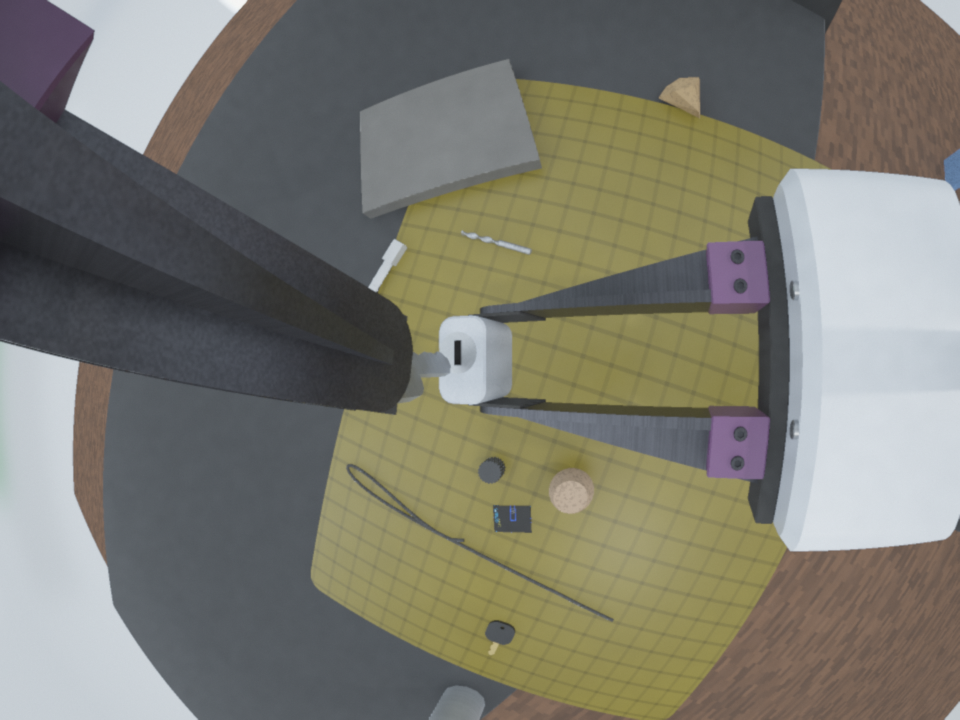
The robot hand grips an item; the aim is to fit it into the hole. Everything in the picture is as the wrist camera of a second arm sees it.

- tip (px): [446, 363]
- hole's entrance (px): [457, 352]
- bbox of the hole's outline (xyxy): [453, 340, 461, 365]
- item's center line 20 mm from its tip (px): [414, 362]
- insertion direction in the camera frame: [0.41, 0.00, 0.91]
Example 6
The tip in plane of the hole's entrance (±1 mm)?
no
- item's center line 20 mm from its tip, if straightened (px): [411, 364]
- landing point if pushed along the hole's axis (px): [452, 363]
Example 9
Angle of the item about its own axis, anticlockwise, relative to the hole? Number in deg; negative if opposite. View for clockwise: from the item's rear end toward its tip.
28
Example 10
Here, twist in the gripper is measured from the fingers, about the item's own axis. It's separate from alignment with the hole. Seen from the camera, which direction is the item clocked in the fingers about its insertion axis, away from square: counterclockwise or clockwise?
counterclockwise
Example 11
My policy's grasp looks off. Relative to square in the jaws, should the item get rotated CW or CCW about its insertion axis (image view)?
CW
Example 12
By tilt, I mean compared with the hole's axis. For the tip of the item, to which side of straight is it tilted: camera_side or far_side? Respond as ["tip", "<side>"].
["tip", "far_side"]
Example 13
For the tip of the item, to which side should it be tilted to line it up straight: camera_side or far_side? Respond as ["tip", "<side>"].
["tip", "camera_side"]
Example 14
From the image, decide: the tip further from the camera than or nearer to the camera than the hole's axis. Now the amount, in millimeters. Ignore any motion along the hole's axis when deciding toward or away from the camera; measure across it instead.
further, 2 mm
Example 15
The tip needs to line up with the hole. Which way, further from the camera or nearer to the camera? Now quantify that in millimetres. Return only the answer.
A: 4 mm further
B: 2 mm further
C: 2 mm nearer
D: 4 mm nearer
C
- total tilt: 3°
